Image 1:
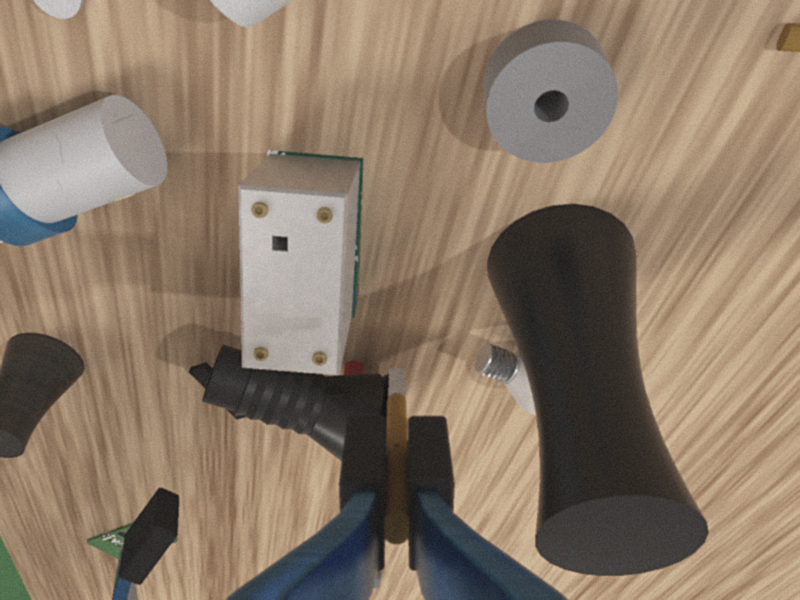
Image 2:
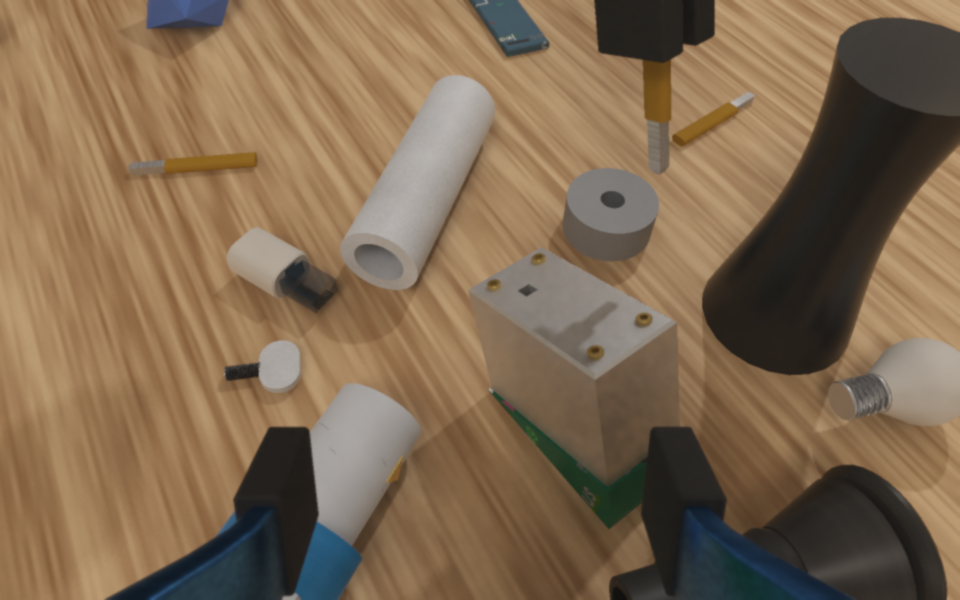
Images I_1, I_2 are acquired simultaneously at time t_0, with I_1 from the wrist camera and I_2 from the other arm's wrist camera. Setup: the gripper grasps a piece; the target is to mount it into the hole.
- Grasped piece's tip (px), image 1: x=397, y=372
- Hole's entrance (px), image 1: x=280, y=243
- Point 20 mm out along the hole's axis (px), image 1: x=263, y=272
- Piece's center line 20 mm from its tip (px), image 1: x=396, y=423
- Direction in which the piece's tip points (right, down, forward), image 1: [0.00, -0.40, 0.91]
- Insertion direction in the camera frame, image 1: [0.02, -0.40, 0.91]
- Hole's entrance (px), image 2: x=527, y=290
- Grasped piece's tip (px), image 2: x=659, y=172
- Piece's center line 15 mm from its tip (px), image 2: x=657, y=114
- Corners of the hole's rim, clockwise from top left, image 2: x=517, y=290, x=528, y=283, x=538, y=289, x=526, y=296
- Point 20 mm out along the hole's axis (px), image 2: x=516, y=227
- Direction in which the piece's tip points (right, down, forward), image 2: [0.17, 0.79, 0.59]
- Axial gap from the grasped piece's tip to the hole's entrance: 27.2 mm
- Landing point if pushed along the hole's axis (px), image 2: x=662, y=262
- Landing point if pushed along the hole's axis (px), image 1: x=399, y=320

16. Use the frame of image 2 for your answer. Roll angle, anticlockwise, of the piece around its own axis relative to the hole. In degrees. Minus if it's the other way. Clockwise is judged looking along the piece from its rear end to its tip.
4

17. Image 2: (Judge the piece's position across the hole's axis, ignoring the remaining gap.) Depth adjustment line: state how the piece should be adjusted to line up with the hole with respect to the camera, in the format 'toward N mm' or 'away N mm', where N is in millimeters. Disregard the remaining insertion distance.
toward 5.6 mm

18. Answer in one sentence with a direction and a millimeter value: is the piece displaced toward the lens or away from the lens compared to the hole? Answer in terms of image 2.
It is displaced 5.6 mm away from the lens.
